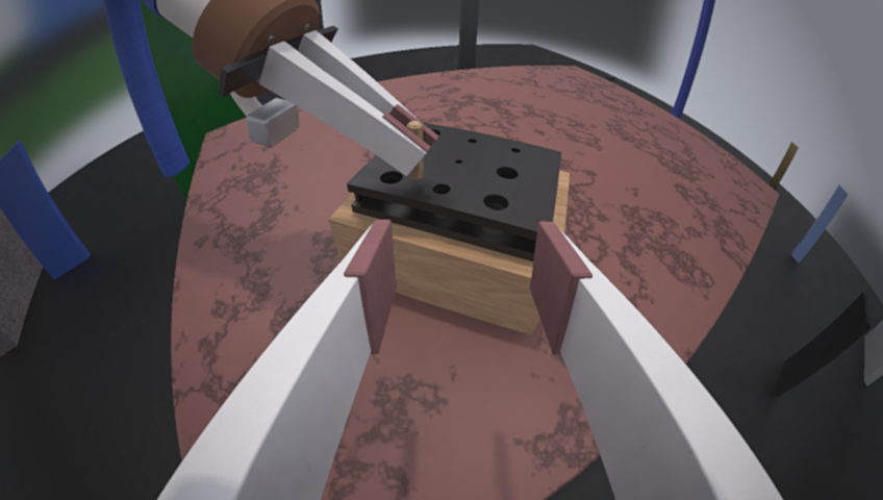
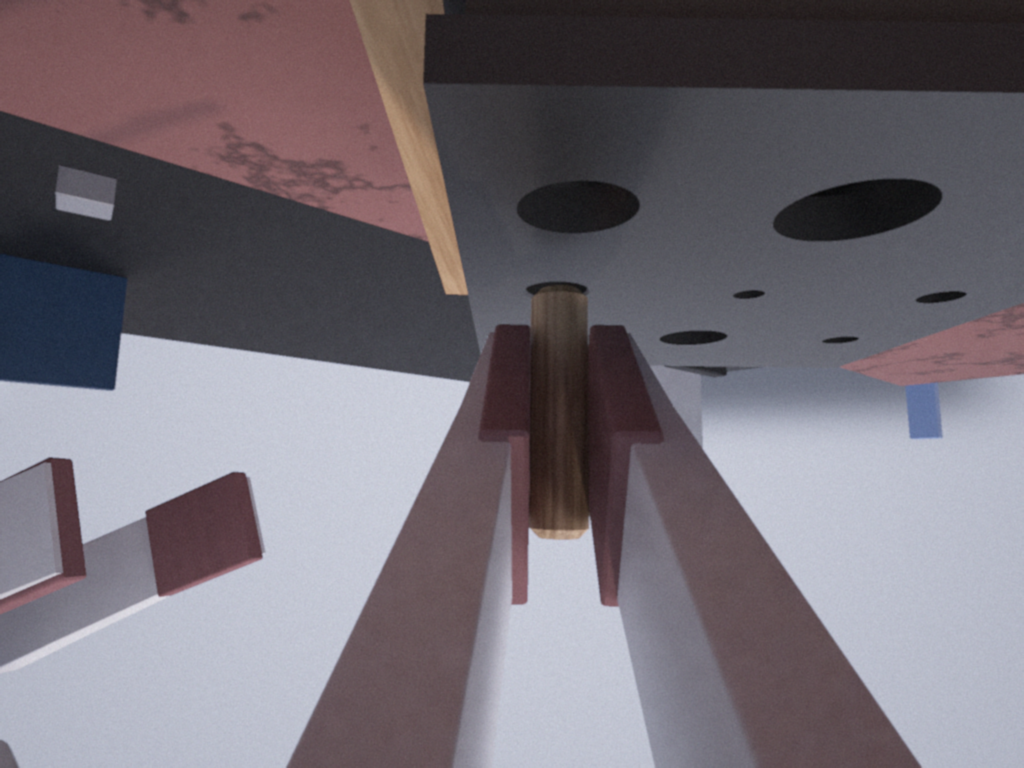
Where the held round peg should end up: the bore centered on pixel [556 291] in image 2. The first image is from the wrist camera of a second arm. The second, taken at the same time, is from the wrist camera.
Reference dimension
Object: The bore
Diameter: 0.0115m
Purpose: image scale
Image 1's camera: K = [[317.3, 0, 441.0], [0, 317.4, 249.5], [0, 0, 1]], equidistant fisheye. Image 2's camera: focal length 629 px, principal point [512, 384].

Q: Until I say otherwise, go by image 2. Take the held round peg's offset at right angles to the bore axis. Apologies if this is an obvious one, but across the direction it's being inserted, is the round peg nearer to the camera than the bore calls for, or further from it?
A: nearer

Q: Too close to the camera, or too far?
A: Too close.

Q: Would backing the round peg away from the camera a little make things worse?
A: No
